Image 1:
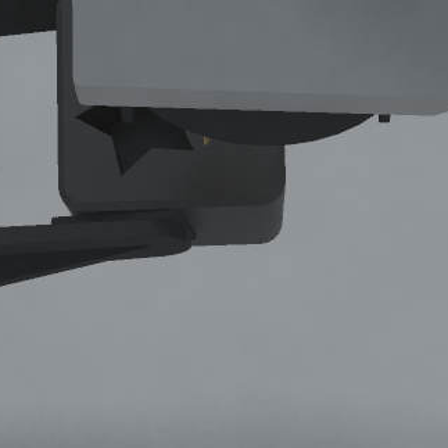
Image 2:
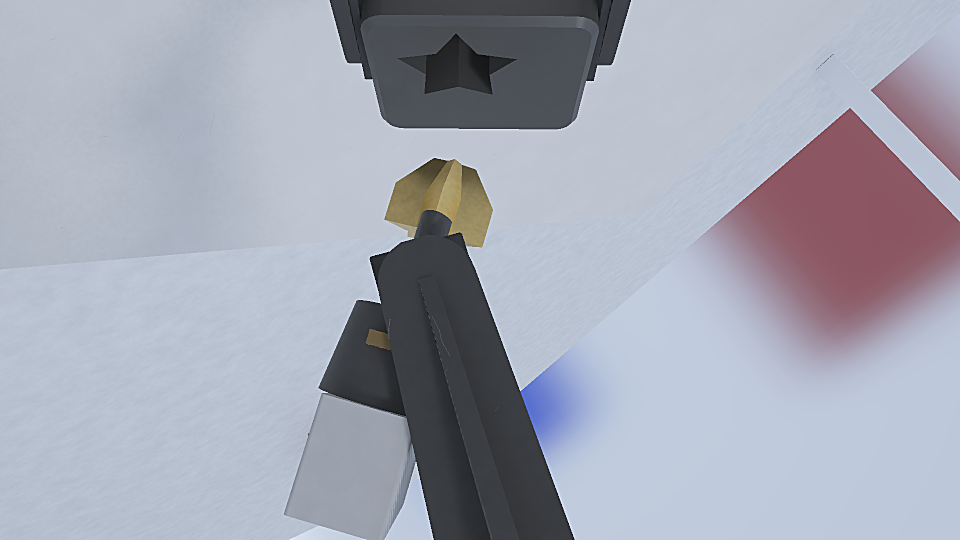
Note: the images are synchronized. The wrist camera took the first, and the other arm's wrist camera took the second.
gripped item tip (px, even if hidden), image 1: x=220, y=87
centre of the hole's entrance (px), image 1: x=140, y=115
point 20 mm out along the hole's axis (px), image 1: x=127, y=73
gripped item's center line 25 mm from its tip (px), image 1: x=237, y=68
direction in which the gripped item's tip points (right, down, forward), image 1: [-0.14, -0.14, 0.98]
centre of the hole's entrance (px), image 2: x=457, y=69
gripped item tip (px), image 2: x=455, y=165
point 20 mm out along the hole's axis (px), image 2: x=455, y=159
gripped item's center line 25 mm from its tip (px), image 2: x=422, y=275
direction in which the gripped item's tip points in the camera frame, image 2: [0.27, -0.95, 0.16]
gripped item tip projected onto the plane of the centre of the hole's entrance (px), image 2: x=456, y=107
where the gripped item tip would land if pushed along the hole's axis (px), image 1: x=223, y=115
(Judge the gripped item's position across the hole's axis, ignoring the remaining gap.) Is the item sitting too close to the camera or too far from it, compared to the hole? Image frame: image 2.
Too far
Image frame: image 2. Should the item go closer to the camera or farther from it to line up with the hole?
Closer
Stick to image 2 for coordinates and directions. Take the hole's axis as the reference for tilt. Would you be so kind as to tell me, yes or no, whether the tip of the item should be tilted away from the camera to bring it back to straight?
Yes
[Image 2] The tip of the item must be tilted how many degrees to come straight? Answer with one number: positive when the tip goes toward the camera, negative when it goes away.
-8°
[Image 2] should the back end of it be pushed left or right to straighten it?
right
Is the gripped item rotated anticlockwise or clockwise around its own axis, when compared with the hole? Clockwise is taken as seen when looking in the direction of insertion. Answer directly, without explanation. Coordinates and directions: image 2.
clockwise
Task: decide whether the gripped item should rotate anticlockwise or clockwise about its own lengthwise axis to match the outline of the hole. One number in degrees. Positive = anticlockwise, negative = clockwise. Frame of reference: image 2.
2
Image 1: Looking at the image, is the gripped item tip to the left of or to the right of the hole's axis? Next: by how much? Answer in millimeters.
15.5 mm right
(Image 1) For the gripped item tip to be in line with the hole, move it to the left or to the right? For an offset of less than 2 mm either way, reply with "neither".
left
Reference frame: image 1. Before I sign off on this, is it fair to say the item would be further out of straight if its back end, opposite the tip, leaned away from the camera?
No
